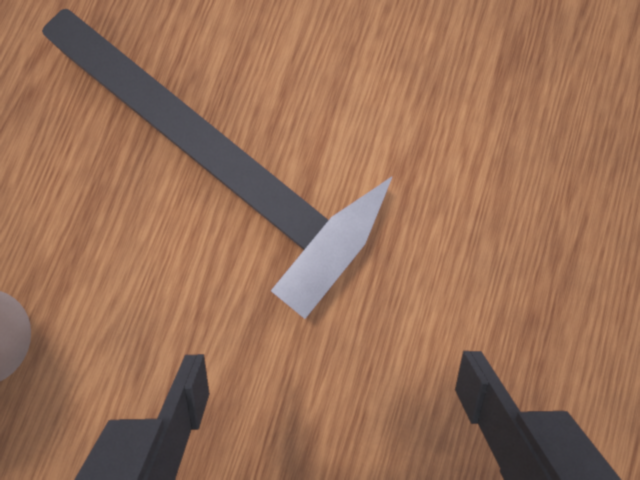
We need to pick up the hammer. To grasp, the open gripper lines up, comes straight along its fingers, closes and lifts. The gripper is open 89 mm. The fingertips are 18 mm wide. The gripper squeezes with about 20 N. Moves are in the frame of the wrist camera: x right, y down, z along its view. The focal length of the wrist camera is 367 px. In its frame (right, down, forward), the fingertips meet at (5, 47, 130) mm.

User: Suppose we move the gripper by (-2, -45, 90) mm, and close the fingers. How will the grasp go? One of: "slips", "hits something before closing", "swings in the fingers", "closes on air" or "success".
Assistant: slips
